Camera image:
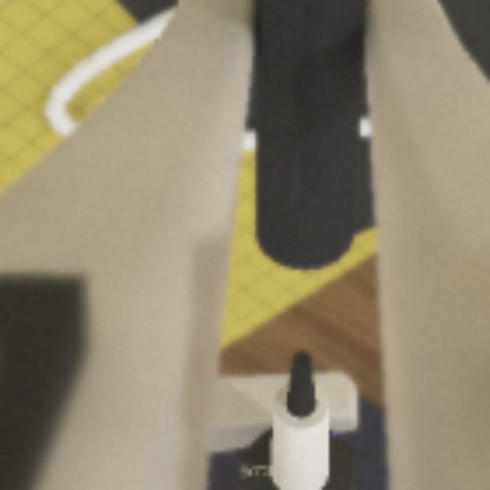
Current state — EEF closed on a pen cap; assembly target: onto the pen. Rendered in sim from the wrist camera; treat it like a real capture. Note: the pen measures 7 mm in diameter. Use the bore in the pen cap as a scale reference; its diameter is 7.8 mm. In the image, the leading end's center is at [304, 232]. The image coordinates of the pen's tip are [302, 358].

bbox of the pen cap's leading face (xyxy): [255, 195, 354, 272]
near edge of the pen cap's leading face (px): [303, 272]
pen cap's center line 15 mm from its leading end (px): [307, 124]
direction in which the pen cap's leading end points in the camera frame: [-0.02, 0.82, 0.57]
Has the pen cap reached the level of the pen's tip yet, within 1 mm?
no
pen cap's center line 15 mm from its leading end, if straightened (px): [307, 124]
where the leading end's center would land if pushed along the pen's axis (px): [301, 397]
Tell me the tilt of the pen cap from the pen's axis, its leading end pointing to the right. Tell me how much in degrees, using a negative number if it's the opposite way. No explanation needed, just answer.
0
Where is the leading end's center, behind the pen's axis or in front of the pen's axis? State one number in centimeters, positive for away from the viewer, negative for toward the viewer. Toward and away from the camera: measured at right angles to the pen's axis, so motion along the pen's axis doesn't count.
-0.5
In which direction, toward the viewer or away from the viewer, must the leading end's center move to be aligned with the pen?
away
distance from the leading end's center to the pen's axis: 0.5 cm
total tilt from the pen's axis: 0 degrees
